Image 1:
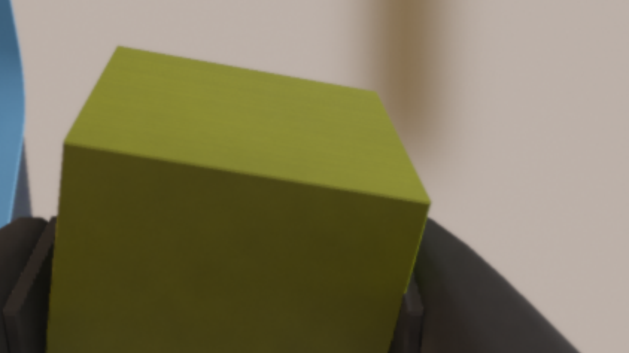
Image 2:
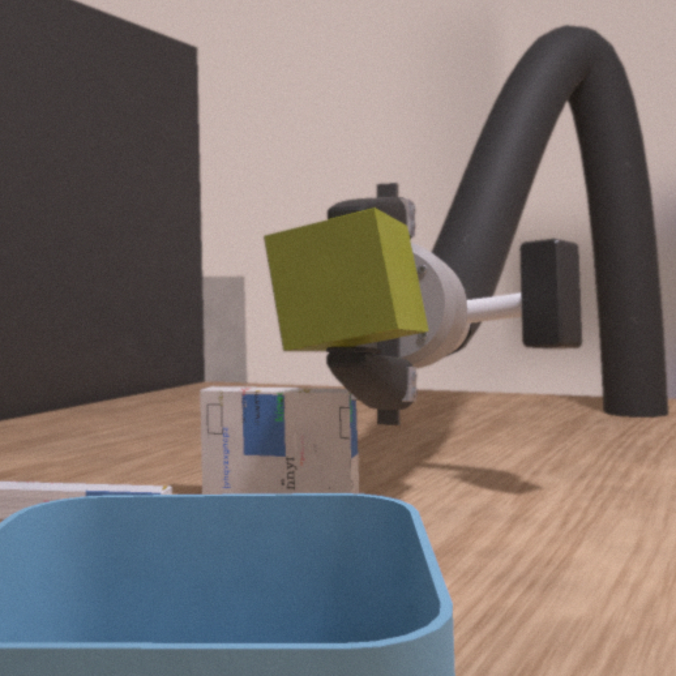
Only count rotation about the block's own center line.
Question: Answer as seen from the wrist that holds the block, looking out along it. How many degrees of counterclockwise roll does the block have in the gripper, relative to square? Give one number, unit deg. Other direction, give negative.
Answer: -11
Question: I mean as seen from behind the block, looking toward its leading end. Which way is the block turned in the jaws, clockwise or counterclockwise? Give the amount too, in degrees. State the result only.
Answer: Clockwise, 11°
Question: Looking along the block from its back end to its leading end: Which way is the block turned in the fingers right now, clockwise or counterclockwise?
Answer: Clockwise
